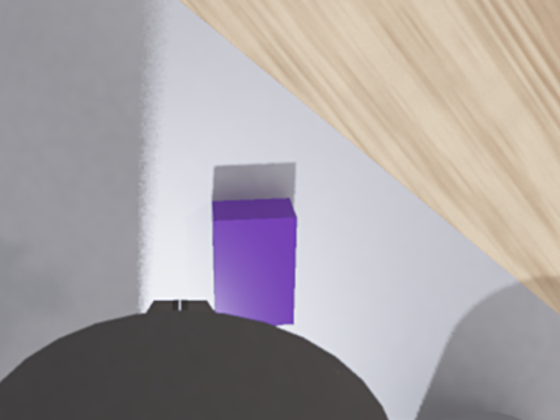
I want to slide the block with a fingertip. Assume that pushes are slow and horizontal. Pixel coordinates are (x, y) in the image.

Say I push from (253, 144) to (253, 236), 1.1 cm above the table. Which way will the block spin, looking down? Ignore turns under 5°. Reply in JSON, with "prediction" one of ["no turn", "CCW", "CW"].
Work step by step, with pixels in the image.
In the image, it goes mostly down.
The center of mass is at (252, 263).
The push's line passes through the center of mass.
Pushing down, through the center of mass, slides it with almost no turn.
Answer: {"prediction": "no turn"}
